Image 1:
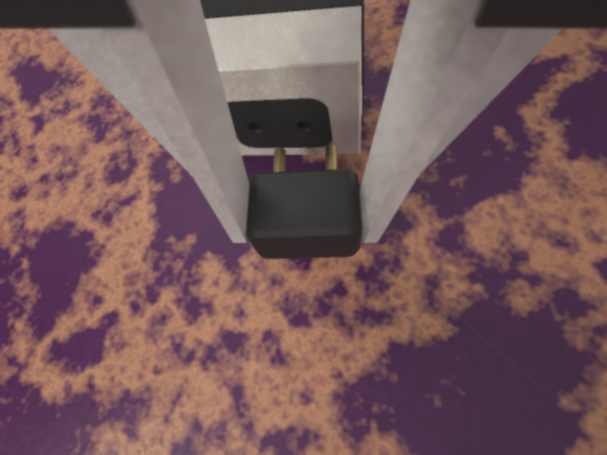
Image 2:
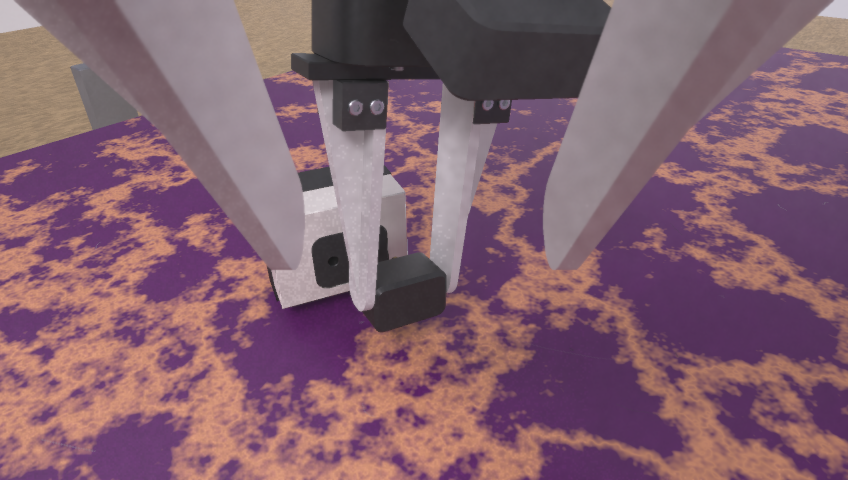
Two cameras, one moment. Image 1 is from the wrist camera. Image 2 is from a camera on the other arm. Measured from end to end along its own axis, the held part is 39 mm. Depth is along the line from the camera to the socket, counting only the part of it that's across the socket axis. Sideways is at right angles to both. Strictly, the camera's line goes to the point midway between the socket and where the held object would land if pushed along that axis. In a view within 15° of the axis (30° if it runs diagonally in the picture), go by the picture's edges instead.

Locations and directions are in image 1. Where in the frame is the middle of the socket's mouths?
(279, 126)
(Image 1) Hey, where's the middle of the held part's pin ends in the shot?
(305, 148)
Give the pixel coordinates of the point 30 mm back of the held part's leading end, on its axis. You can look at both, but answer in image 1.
(305, 222)
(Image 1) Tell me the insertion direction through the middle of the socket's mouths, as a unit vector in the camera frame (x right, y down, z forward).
[0.08, -0.94, 0.32]
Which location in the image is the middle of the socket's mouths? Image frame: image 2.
(351, 256)
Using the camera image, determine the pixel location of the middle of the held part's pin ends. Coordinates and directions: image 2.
(376, 264)
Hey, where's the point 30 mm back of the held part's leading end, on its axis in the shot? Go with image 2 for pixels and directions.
(403, 293)
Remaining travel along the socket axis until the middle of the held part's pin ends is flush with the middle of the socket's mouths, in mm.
8.2 mm
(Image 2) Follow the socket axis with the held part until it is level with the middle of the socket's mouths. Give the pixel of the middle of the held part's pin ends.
(371, 255)
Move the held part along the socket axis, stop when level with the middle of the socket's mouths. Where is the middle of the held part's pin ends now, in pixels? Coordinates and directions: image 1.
(307, 129)
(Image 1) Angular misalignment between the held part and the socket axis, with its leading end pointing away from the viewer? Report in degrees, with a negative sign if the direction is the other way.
5.7
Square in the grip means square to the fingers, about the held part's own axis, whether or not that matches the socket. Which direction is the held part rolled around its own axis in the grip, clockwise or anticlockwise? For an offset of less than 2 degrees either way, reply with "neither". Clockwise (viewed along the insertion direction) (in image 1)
Anticlockwise
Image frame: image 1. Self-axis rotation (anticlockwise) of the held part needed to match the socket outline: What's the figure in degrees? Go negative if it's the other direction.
3.7
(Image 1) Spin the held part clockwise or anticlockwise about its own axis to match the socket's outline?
Anticlockwise
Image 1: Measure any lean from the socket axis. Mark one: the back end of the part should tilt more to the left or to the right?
left
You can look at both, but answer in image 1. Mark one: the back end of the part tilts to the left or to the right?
right
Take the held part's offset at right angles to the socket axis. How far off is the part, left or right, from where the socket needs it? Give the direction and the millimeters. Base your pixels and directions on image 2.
8.8 mm right
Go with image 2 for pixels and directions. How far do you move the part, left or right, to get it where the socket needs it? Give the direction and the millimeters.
8.8 mm left
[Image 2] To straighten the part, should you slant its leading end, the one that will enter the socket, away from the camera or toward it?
toward
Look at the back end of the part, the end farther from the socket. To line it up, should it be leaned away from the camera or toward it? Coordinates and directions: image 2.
Away
